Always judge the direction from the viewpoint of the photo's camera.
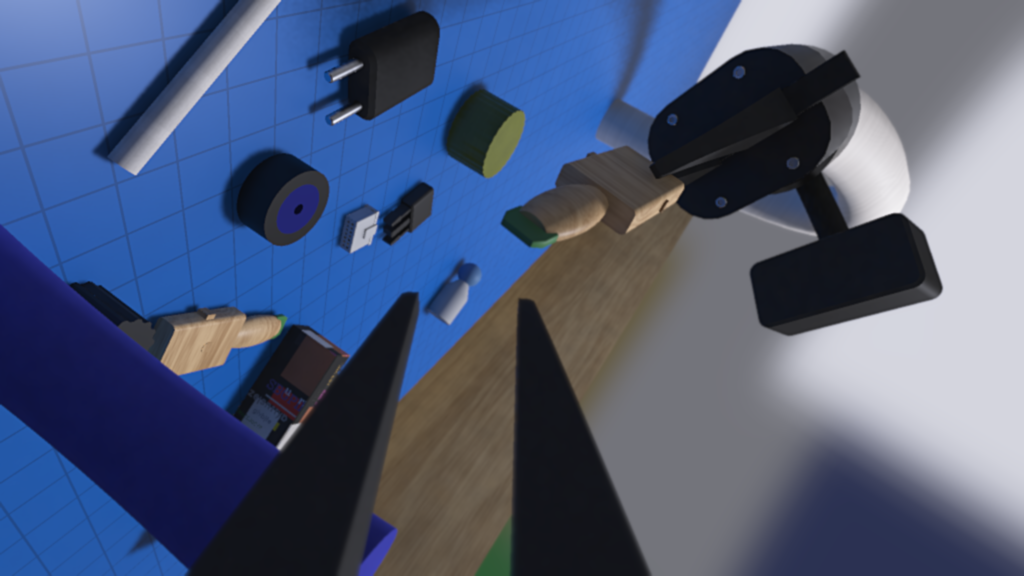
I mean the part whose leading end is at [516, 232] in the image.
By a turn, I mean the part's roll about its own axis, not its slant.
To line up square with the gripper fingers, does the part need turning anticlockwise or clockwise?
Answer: clockwise
